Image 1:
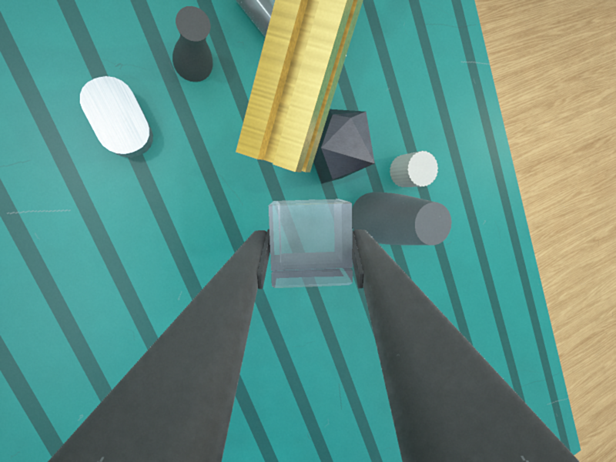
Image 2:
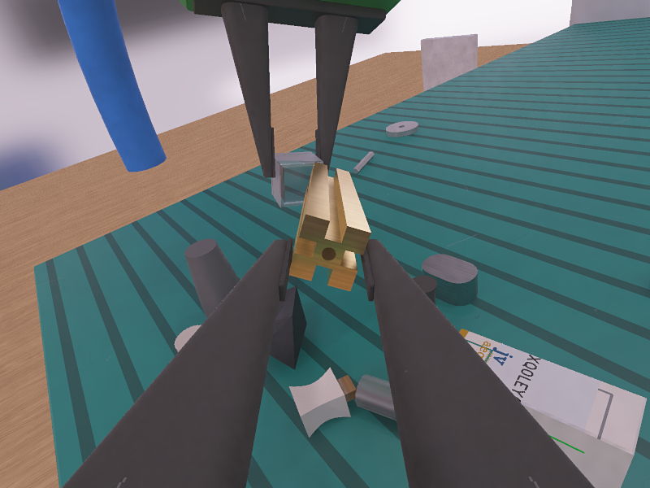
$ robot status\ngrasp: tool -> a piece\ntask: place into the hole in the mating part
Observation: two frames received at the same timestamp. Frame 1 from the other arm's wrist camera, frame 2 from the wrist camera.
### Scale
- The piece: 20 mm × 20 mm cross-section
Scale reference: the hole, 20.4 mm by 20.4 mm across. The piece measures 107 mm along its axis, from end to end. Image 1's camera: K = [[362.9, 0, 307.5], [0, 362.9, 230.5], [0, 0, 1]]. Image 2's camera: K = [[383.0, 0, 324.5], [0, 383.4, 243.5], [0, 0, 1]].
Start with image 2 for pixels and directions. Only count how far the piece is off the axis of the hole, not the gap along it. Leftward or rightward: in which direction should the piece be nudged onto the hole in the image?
Leftward
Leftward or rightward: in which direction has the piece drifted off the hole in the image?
Rightward
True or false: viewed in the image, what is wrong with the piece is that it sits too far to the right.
True
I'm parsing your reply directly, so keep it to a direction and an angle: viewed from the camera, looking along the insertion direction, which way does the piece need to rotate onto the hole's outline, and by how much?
counterclockwise 15.8°
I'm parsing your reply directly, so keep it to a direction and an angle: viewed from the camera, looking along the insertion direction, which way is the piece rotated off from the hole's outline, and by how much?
clockwise 15.8°
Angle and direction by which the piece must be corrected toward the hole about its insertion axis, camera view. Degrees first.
15.8° counterclockwise
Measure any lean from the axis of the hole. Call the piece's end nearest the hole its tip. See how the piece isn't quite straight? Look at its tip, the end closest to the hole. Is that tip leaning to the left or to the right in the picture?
Right
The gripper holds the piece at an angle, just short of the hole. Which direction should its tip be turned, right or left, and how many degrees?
Left, 18.2 degrees
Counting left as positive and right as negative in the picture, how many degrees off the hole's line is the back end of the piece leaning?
18.2°
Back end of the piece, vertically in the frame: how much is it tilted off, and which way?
7.1°, up
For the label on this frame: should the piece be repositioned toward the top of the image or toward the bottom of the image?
Bottom
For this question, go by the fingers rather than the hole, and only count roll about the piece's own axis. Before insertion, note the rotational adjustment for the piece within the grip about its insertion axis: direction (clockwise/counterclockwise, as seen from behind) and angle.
Counterclockwise, 16.8°
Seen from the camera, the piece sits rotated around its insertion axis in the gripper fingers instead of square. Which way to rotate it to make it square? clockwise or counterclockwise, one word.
counterclockwise
